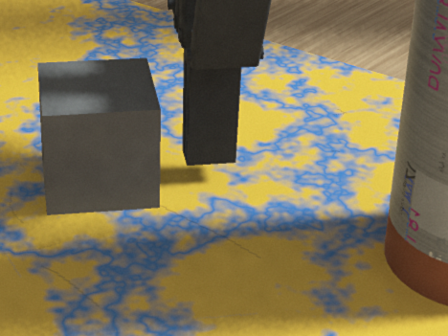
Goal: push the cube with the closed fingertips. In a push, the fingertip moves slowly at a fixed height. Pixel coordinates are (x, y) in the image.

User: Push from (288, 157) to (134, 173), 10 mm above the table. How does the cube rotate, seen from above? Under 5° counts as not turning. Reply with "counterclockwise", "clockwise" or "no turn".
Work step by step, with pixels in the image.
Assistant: In the image, it goes mostly left.
The center of mass is at (98, 134). Projected to the push's height, it's at (98, 156).
The push's line passes below the center of mass.
Pushing left, below the center of mass, turns it clockwise.
Answer: clockwise
